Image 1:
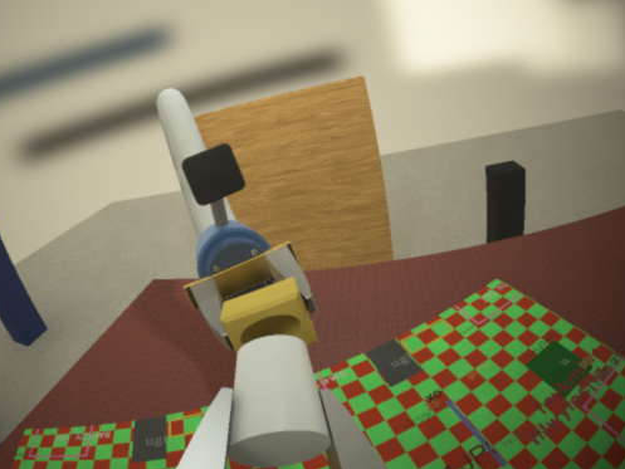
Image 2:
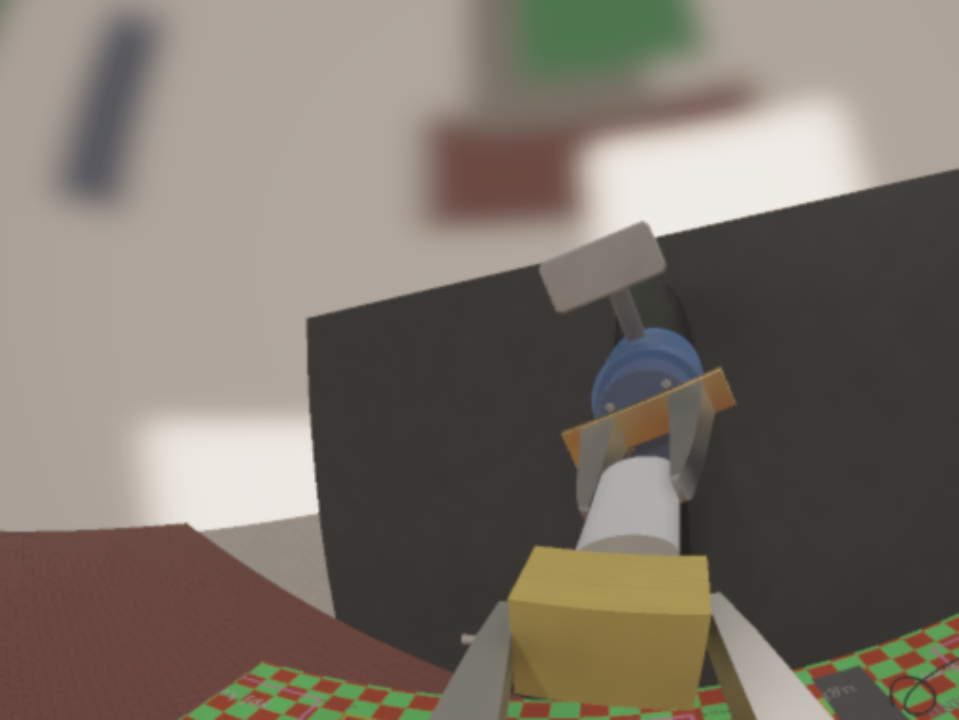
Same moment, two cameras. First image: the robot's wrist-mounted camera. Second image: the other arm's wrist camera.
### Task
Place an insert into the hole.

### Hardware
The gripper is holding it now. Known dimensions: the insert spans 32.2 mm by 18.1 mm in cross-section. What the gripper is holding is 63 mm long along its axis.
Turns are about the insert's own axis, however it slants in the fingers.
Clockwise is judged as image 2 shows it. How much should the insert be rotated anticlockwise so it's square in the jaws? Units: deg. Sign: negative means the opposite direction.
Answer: +13

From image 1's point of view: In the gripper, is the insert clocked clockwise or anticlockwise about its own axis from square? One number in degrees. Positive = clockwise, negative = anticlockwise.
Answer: -13

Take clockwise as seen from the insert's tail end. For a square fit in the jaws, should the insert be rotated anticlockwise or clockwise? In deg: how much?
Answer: clockwise, 13°
